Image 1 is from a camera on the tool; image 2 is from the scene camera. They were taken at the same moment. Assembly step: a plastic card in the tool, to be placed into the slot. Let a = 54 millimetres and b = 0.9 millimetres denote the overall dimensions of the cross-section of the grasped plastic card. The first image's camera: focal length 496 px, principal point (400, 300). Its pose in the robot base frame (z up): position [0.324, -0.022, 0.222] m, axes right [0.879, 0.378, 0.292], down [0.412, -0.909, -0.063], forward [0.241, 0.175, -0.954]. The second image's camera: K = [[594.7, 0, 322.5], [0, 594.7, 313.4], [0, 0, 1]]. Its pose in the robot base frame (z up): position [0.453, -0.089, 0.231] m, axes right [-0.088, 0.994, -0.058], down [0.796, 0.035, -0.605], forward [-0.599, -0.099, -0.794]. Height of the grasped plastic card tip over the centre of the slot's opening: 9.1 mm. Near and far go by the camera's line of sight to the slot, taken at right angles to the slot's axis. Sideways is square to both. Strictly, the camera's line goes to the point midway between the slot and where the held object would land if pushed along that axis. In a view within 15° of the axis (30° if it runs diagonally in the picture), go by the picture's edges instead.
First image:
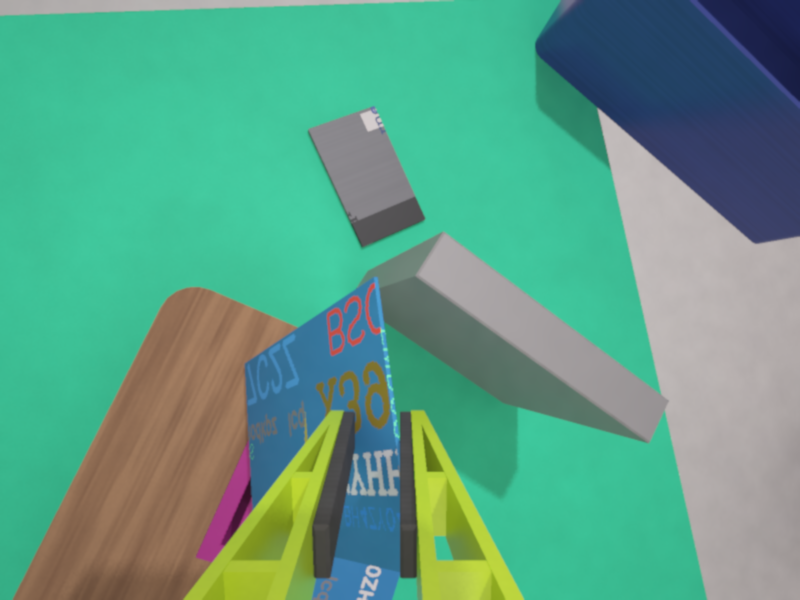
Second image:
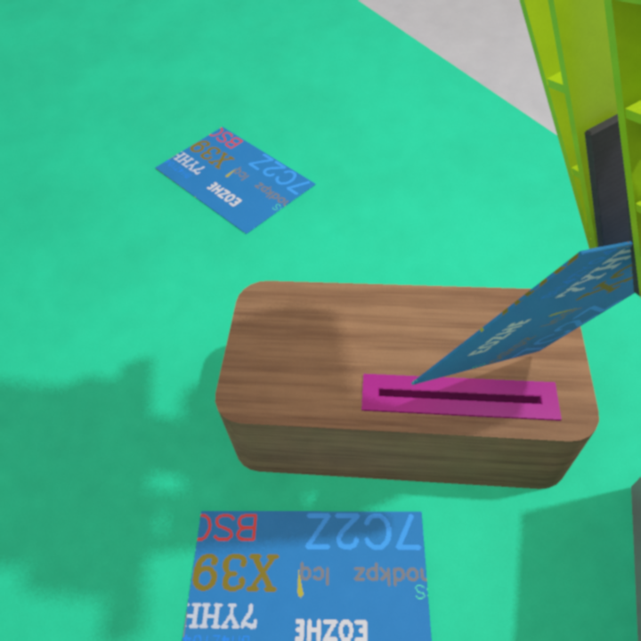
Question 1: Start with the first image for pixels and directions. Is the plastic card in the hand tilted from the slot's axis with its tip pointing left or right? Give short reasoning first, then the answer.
Tip at (250, 446)
50 mm back along its center line: (314, 432)
If it were straight, that would be at (251, 495)
The difference has a component of 63.8 px right
At about 4.41 px/mm, that's 63.8 / 4.41 = 14.5 mm
Its rear end leans asin(14.5 / 50) = 17° that way, so its tip points left
Answer: left

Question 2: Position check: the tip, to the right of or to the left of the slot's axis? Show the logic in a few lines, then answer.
Tip at (250, 446), slot at (261, 463)
Gap along the axis ≈ 9.1 mm
Pushed straight in, it lands at (250, 440)
Its miss has a component of 11.9 px left
Scale that way ≈ 3.08 px/mm
Offset = 11.9 / 3.08 = 3.9 mm
Answer: left

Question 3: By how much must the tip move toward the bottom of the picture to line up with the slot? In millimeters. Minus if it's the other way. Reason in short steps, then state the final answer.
Tip at (250, 446), slot at (261, 463)
Gap along the axis ≈ 9.1 mm
Pushed straight in, it lands at (250, 440)
Its miss has a component of 23.8 px toward the top of the picture
Scale that way ≈ 3.01 px/mm
Offset = 23.8 / 3.01 = 7.9 mm
Answer: 7.9

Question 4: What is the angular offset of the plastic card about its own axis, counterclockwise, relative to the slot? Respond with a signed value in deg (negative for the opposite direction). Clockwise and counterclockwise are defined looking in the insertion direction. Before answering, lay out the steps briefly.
Across its tip, its midline runs from (245, 367) to (255, 533)
Matched to the slot, that would run from (278, 373) to (217, 532)
So it's rolled about 25° counterclockwise
Answer: 25

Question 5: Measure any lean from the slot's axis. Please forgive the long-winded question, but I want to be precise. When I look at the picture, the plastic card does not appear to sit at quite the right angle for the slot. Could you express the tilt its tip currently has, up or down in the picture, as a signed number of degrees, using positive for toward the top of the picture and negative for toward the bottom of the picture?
-14°
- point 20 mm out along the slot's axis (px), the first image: (263, 480)
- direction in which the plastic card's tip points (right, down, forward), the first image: [-0.55, 0.30, 0.78]
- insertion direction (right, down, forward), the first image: [-0.29, 0.06, 0.95]
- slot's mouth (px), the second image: (458, 395)
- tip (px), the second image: (478, 366)
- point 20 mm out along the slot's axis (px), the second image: (466, 365)
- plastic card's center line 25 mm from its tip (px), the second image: (518, 339)
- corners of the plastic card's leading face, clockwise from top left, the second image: (414, 382), (535, 350), (536, 352), (415, 384)
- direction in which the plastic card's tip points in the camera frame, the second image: [-0.27, 0.41, 0.87]
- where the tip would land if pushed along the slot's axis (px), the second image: (474, 380)
